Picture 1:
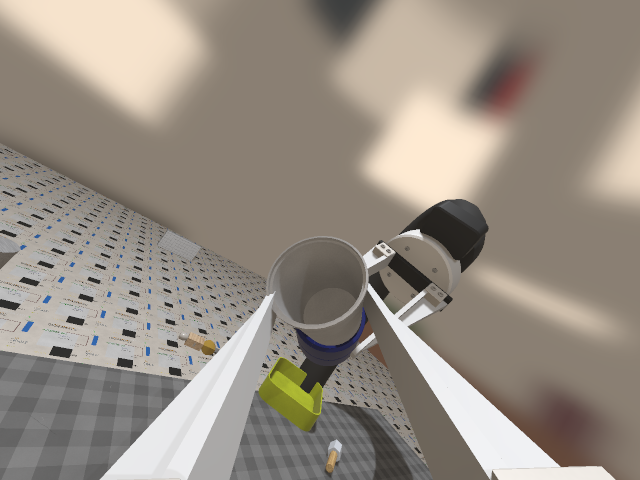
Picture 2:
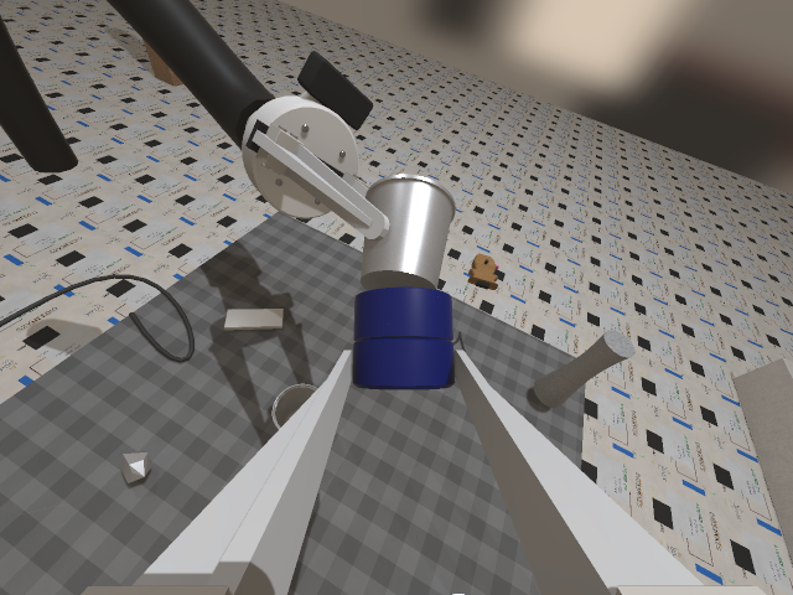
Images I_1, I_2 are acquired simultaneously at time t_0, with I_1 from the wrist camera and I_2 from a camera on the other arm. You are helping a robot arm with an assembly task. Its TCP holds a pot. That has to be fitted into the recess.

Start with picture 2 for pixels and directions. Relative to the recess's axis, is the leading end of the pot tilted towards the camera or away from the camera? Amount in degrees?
Towards, 9°
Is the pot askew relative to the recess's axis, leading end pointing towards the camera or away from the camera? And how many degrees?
Towards, 9°
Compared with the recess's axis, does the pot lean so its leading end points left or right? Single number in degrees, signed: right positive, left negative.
-8
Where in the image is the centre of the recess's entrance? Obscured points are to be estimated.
[403, 298]
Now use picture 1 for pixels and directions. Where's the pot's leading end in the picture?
[331, 314]
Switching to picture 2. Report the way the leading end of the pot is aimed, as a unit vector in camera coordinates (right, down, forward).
[-0.13, 0.93, -0.35]
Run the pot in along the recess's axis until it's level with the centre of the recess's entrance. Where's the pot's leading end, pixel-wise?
[398, 298]
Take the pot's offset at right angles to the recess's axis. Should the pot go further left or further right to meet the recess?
right
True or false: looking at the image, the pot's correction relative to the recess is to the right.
True
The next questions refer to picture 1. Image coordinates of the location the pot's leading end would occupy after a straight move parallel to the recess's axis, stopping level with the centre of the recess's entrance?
[331, 317]
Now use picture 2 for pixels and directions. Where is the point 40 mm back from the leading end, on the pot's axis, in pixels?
[408, 219]
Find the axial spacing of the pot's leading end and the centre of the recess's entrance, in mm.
6 mm
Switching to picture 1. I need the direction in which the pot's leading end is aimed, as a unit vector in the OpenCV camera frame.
[0.19, 0.60, 0.78]
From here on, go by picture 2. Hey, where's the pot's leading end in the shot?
[398, 287]
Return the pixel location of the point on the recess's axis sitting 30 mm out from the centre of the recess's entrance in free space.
[402, 240]
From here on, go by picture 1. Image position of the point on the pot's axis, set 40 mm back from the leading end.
[318, 284]
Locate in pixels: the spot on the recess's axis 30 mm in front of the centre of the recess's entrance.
[331, 293]
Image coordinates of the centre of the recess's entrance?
[329, 314]
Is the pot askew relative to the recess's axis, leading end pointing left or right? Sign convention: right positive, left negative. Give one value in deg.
+12
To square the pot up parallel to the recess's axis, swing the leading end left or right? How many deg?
Left, 12°
